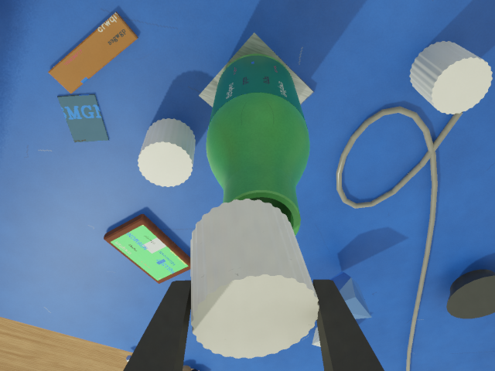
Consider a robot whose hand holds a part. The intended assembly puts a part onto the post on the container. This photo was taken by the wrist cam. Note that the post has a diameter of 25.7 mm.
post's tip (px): [260, 223]
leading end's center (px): [242, 240]
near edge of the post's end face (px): [261, 192]
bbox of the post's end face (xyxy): [222, 192, 299, 251]
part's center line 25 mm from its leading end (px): [254, 307]
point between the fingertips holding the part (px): [252, 284]
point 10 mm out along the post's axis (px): [261, 245]
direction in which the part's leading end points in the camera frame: [-0.14, -0.55, 0.82]
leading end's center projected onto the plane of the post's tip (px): [242, 224]
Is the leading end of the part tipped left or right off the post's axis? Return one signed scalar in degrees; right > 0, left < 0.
-7.8
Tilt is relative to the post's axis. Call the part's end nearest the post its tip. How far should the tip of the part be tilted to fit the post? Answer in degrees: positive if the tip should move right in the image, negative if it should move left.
+7.8°
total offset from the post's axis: 6 mm
